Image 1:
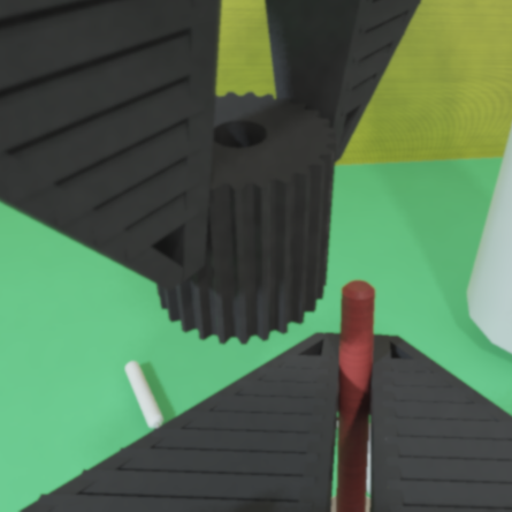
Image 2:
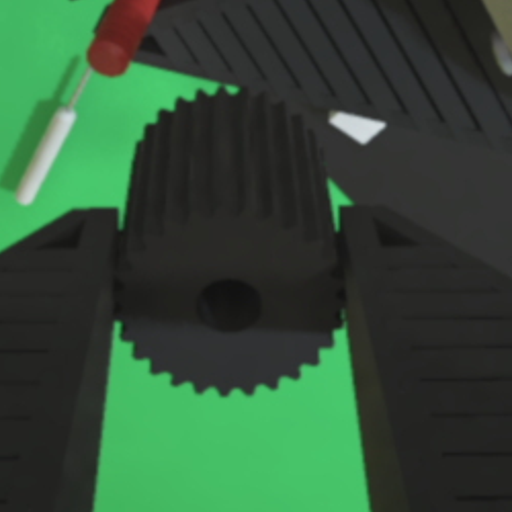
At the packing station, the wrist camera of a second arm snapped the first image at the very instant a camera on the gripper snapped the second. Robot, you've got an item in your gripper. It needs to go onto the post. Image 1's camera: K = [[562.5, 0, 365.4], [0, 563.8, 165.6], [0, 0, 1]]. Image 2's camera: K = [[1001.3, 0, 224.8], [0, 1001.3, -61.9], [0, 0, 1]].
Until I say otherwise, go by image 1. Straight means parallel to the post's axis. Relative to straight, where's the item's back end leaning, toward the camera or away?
It's leaning toward the camera.

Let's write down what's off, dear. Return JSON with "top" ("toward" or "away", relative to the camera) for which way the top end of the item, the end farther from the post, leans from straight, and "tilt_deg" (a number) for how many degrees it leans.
{"top": "toward", "tilt_deg": 16}

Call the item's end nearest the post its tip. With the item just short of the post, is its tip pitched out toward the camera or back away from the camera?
Back away from the camera

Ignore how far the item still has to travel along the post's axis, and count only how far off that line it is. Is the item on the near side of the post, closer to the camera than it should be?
Yes

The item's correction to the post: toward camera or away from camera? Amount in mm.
Away from camera, 7.5 mm.

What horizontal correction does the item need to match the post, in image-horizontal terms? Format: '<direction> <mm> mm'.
right 15.8 mm

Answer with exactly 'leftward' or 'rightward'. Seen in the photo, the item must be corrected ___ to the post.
rightward

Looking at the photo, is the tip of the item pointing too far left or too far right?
It's pointing too far left.
